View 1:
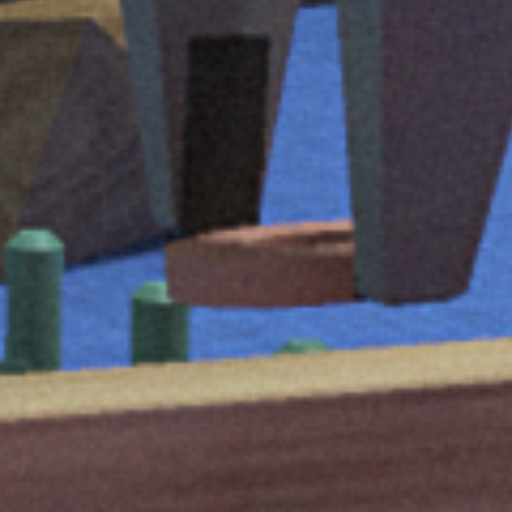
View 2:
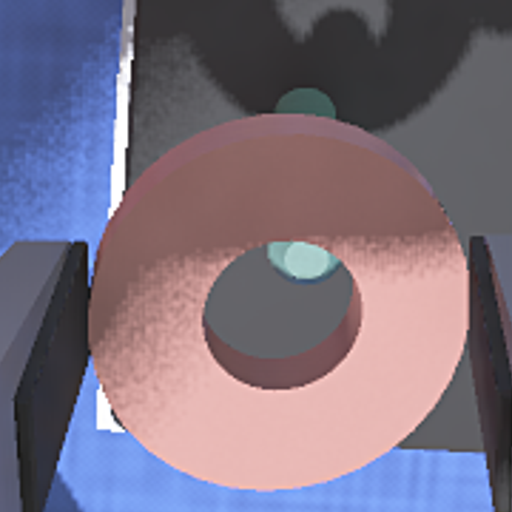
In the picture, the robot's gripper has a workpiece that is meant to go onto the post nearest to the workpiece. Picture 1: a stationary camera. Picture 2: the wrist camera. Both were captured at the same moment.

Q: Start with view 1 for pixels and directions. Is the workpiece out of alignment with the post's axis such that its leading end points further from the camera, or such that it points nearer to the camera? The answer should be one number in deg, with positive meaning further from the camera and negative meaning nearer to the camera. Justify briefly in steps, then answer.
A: If it were straight, the workpiece would be seen about 79° from end-on
It's seen about 82° from end-on
Its tail end leans 82 - 79 = 3° further from the camera, so its leading end points nearer to the camera
Answer: -3
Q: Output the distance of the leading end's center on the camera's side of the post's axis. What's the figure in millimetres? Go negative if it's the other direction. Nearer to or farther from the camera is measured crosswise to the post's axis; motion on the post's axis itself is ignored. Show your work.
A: View 1: leading end at x=313, y=286, post at x=305, y=341
View 2: leading end at x=277, y=287, post at x=306, y=259
Let g be the gap along the axis, d the offset away from view 1's camera, and s the offset to the right in view 1
s ≈ 0.8 mm
In view 1 it looks 7.3 mm out along the axis: 0.98 g + 0.2 d = 7.3
In view 2 it looks -3.1 mm across the axis (right is positive): 0.81 d - 0.58 s = -3.1
Solving: g = 8.1 mm, d = -3.3 mm
Answer: 3.3
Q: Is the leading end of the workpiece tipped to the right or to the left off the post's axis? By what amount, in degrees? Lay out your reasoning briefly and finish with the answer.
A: Leading end at x=313, y=286
10 mm back along its center line: x=308, y=211
If it were straight, that would be at x=316, y=212
The difference has a component of 8.6 px to the left
At about 7.63 px/mm, that's 8.6 / 7.63 = 1.1 mm
Its tail end leans asin(1.1 / 10) = 6° that way, so its leading end points to the right
Answer: 6° right
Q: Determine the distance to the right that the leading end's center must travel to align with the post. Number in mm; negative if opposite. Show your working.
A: Leading end at x=313, y=286, post at x=305, y=341
Gap along the axis ≈ 8.2 mm
Pushed straight on, it lands at x=311, y=347
Its miss has a component of 5.8 px to the right
Scale that way ≈ 7.54 px/mm
Offset = 5.8 / 7.54 = 0.8 mm
Answer: -0.8
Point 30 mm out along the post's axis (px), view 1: x=314, y=119
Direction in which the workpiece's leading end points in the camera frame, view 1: [0.06, 0.98, 0.19]
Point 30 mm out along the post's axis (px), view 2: x=308, y=424
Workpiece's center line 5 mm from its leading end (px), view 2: x=281, y=310
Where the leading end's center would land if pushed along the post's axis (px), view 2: x=278, y=249
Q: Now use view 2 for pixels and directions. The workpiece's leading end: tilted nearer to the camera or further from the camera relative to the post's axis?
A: Further
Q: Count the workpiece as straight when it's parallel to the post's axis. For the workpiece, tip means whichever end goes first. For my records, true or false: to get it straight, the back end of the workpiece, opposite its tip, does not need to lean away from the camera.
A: False
